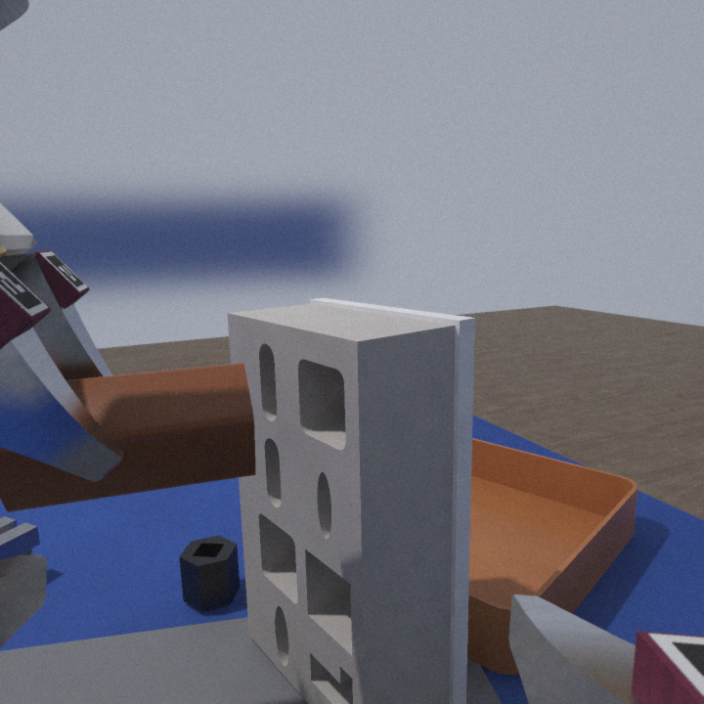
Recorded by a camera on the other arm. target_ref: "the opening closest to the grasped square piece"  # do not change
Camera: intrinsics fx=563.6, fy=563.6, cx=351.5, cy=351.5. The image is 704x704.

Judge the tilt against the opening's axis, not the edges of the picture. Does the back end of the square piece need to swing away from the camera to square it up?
No
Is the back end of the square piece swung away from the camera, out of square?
Yes
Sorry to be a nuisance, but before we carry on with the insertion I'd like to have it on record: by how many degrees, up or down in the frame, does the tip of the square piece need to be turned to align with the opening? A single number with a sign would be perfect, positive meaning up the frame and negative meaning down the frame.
+6°
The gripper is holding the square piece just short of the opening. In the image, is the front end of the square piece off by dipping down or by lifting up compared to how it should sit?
down
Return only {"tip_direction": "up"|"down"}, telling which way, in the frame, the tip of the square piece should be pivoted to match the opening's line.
{"tip_direction": "up"}
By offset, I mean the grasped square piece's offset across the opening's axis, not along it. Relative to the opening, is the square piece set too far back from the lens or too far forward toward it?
Too far forward toward the lens, 3.6 mm.
